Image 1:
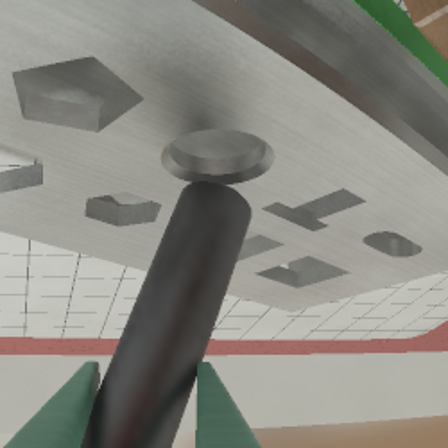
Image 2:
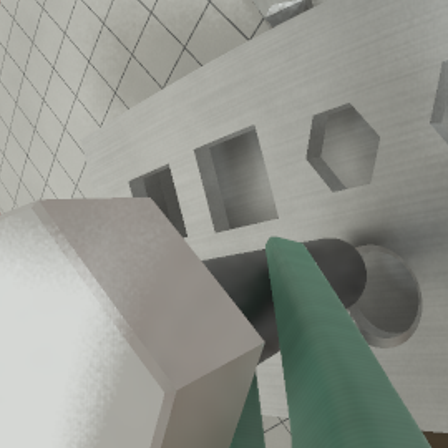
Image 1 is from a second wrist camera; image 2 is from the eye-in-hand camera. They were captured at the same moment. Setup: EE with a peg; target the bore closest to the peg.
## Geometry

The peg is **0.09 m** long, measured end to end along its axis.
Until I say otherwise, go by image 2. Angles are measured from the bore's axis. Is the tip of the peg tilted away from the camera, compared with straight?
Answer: Yes

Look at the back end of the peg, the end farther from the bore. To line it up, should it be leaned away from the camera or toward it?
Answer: Away

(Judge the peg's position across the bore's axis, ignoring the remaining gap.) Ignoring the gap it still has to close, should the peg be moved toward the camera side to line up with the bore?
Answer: Yes

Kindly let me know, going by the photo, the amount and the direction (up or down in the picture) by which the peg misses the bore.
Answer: Up, 8.1 mm
